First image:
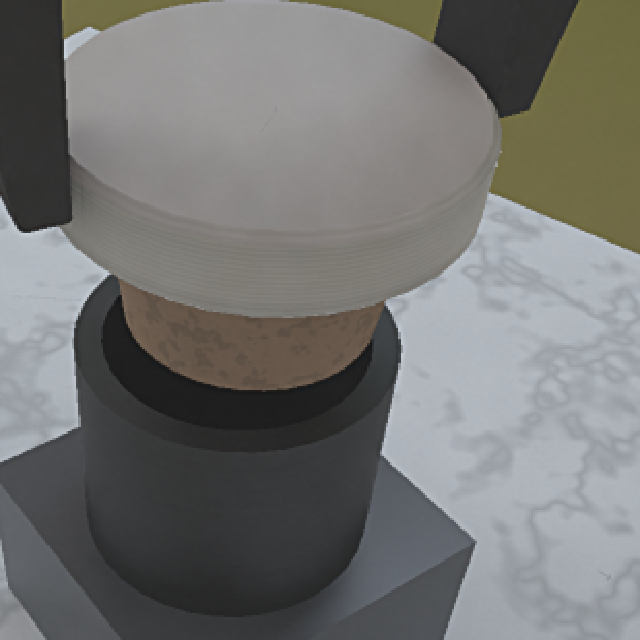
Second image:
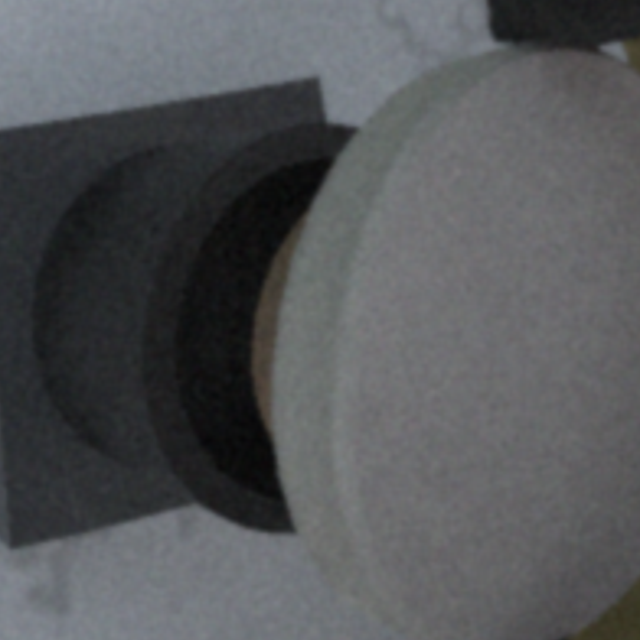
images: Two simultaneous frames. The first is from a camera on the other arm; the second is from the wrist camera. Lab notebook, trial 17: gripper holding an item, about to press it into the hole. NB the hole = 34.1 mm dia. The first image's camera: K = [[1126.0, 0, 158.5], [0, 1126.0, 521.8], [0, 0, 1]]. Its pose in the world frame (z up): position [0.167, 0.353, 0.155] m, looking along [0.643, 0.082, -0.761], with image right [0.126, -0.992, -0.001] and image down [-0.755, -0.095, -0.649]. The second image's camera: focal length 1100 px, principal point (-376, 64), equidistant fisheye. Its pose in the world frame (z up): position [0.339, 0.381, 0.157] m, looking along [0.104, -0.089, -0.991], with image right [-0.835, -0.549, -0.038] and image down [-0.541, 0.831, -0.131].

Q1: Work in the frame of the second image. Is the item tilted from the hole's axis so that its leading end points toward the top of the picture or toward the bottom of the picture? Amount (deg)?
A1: Down, 1°

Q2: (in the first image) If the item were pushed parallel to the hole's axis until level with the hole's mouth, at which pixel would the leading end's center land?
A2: (246, 348)

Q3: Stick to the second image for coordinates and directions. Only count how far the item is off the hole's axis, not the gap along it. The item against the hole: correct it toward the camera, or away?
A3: toward the camera

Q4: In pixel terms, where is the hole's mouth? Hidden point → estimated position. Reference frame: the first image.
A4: (236, 335)

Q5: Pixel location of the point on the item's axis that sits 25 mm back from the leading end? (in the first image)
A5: (268, 111)

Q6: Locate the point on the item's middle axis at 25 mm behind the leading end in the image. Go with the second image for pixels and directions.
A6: (565, 354)

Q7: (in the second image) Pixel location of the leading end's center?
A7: (382, 336)

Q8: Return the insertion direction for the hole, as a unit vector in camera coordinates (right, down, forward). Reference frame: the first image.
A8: [0.00, 0.65, 0.76]

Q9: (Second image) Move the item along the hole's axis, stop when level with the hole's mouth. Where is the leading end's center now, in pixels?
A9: (344, 330)

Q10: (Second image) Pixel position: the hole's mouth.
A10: (322, 331)

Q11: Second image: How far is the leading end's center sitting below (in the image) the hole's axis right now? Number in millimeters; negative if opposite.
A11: 0

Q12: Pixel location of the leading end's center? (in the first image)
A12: (249, 305)

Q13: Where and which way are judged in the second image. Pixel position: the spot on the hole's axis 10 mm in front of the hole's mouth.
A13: (380, 340)

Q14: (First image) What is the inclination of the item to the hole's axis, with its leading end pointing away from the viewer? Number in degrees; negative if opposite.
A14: 0

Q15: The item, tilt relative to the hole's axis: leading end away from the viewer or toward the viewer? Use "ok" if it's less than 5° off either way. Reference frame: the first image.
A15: ok

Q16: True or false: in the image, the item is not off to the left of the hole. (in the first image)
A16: True
